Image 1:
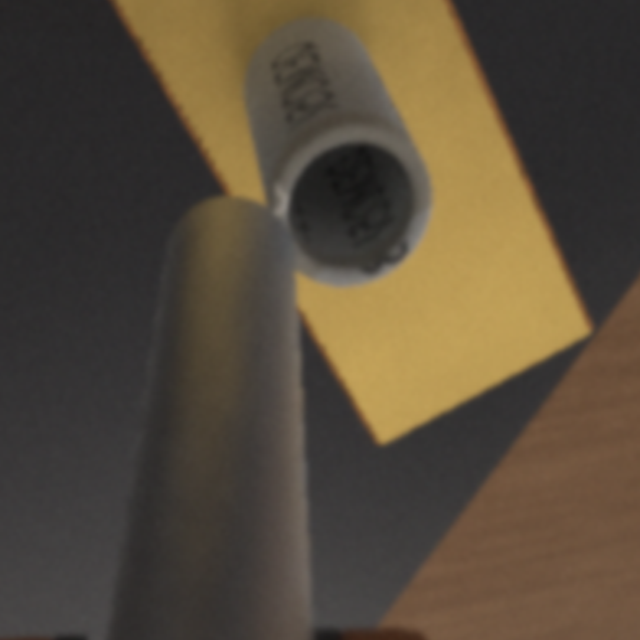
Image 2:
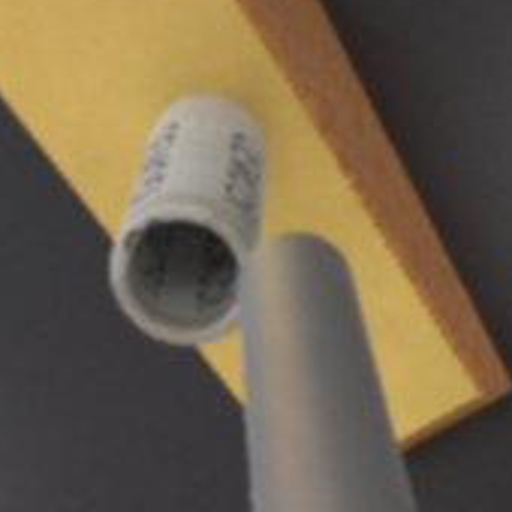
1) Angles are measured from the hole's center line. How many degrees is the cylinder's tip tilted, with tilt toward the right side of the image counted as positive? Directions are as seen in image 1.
4.4°
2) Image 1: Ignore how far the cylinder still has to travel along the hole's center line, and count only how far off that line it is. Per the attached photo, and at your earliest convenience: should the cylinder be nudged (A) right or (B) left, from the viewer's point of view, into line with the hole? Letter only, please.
A
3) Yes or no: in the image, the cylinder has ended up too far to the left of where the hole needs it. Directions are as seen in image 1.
Yes
